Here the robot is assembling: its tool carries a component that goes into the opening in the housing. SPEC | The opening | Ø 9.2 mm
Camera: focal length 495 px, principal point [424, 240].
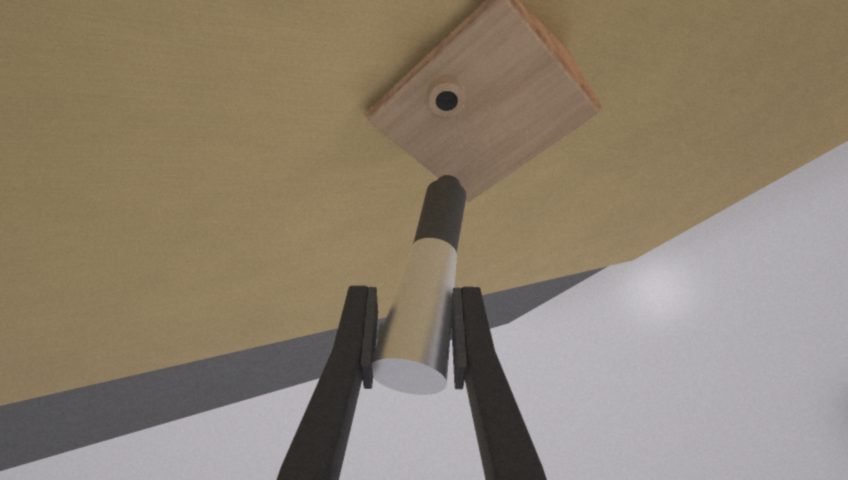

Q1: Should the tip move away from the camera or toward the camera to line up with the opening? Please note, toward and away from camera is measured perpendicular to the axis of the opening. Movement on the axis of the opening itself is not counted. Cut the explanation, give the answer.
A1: toward
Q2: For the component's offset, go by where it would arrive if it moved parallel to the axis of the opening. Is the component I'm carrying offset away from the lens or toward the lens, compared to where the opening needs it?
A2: It's offset away from the lens.
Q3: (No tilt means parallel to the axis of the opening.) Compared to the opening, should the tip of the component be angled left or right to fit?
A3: Left.
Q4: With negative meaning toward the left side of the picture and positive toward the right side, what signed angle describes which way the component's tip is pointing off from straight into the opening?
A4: +11°
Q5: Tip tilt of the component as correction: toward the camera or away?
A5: As correction, the tip should be tilted 3° away from the camera.
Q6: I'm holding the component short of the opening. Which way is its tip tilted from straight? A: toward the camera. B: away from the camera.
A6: A
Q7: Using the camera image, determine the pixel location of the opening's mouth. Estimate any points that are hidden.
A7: [446, 101]
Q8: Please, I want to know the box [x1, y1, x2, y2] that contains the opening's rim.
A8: [435, 90, 458, 110]
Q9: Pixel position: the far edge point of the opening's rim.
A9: [447, 110]
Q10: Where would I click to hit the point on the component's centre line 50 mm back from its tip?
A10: [423, 300]
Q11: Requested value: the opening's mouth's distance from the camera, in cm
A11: 20.8 cm
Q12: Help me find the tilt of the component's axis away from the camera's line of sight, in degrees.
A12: 44°
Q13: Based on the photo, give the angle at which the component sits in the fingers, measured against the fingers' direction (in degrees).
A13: 13°
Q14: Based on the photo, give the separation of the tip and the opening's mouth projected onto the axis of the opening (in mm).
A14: 42.3 mm
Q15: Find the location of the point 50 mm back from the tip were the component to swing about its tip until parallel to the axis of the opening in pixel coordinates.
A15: [455, 296]
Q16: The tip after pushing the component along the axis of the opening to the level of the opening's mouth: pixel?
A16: [444, 118]
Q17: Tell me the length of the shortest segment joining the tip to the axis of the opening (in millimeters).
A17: 8.0 mm
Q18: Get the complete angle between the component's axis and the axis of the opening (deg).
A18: 11°
